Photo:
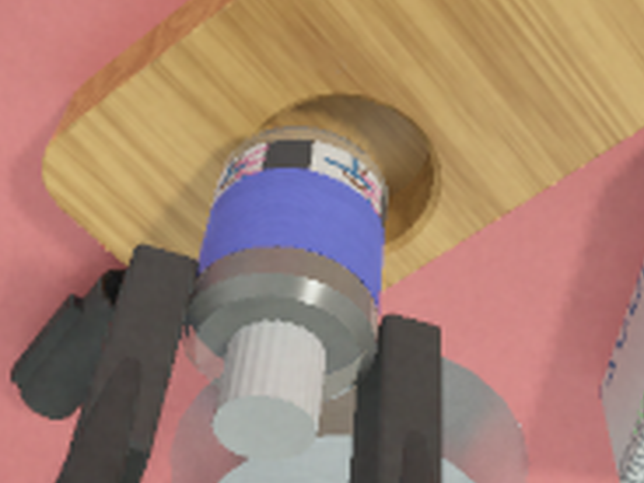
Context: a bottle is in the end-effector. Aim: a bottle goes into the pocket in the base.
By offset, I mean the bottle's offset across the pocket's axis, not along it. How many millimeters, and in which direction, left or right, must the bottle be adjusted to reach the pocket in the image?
6 mm, right
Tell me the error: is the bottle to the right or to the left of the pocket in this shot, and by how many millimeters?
To the left, 6 millimeters
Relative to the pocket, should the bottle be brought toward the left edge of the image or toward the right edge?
It should be brought toward the right edge.
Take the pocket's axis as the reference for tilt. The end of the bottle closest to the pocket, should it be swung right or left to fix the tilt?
It should be swung left.
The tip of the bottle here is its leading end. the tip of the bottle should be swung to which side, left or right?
left
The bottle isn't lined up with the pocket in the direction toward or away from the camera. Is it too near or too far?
Too near
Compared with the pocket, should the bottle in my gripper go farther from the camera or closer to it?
It should go farther from the camera.
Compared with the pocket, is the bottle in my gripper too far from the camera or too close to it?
It's too close to the camera.
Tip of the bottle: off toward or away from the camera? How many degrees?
Toward, 7°
